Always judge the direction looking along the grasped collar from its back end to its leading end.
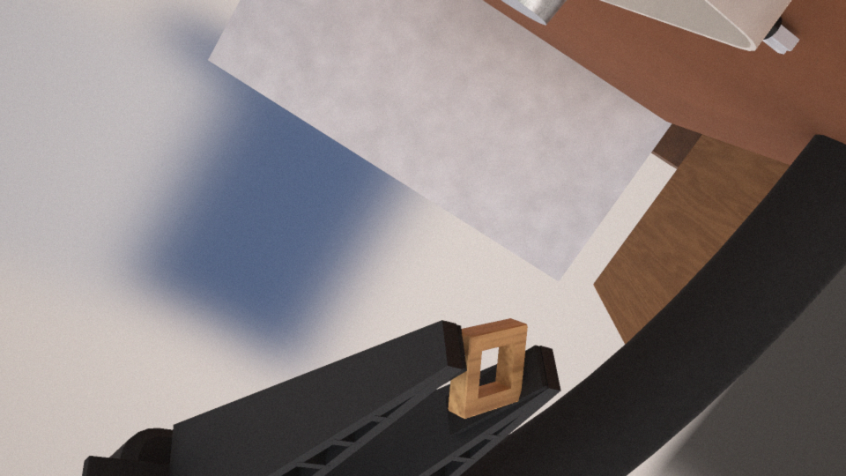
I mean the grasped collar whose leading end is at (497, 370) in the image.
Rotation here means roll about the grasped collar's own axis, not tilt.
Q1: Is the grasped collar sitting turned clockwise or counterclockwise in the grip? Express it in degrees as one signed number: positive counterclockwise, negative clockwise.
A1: -18
